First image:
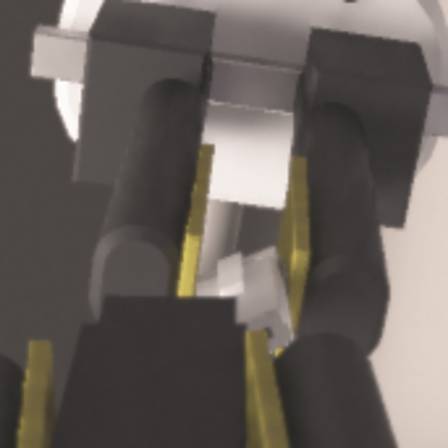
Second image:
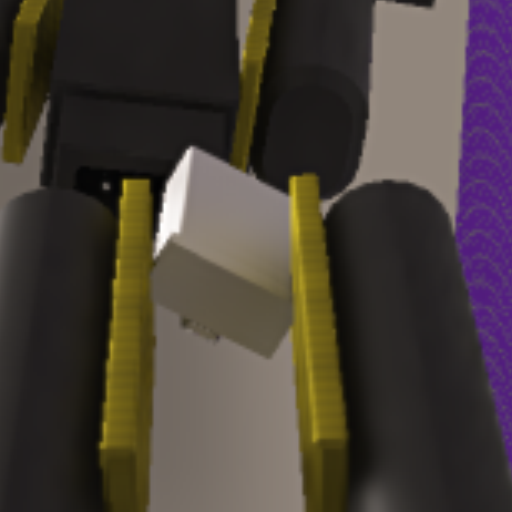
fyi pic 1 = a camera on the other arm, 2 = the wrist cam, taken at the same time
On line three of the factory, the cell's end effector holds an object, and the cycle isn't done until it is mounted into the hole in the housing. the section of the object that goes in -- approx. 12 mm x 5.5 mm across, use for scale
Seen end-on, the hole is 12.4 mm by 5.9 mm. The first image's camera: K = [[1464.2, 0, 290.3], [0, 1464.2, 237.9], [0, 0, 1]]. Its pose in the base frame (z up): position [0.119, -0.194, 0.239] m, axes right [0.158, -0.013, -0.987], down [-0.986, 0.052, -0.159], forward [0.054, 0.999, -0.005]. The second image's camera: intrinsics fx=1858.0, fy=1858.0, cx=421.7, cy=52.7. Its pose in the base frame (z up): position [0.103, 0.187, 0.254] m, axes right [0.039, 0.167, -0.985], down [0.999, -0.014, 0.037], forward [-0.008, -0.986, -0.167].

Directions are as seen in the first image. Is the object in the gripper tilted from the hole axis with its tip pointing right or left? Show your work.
Tip at (245, 342)
20 mm back along its center line: (240, 288)
If it were straight, that would be at (248, 274)
The difference has a component of 6.6 px left
At about 6.97 px/mm, that's 6.6 / 6.97 = 0.9 mm
Its back end leans asin(0.9 / 20) = 3° that way, so its tip points right
Answer: Right
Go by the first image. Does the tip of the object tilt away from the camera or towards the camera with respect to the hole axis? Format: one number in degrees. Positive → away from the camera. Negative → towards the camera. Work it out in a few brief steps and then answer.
Tip at (245, 342)
20 mm back along its center line: (240, 288)
If it were straight, that would be at (248, 274)
The difference has a component of 14.3 px away from the camera
At about 6.24 px/mm, that's 14.3 / 6.24 = 2.3 mm
Its back end leans asin(2.3 / 20) = 7° that way, so its tip points towards the camera
Answer: -7
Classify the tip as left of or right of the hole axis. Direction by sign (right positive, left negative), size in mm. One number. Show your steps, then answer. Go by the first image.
Tip at (245, 342), hole at (172, 329)
Gap along the axis ≈ 1.7 mm
Pushed straight in, it lands at (244, 348)
Its miss has a component of 73.8 px right
Scale that way ≈ 7.73 px/mm
Offset = 73.8 / 7.73 = 9.5 mm
Answer: 9.5
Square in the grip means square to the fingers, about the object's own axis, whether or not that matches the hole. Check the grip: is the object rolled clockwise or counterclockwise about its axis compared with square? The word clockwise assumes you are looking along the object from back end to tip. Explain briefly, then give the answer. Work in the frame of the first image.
Across its tip, its midline runs from (202, 358) to (287, 325)
Square in the fingers, that would run from (199, 336) to (290, 347)
So it's rolled about 30° clockwise
Answer: Clockwise
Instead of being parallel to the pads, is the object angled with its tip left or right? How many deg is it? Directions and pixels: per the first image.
Right, 3°
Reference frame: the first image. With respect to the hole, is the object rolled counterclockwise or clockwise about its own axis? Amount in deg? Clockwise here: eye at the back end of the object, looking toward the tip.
Clockwise, 22°
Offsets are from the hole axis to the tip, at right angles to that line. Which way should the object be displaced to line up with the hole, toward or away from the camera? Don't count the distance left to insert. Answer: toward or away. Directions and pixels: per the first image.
toward
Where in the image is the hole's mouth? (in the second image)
(135, 197)
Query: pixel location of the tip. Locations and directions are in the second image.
(230, 192)
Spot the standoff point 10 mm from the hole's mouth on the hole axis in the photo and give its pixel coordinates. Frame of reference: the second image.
(131, 251)
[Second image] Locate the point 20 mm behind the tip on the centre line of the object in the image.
(222, 283)
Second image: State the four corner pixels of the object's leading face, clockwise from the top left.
(191, 143), (295, 198), (268, 240), (164, 187)
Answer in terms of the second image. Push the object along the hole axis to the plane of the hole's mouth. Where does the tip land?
(230, 184)
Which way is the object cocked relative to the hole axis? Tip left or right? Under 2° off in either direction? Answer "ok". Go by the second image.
Right
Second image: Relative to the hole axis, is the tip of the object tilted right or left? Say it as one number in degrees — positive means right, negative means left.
3
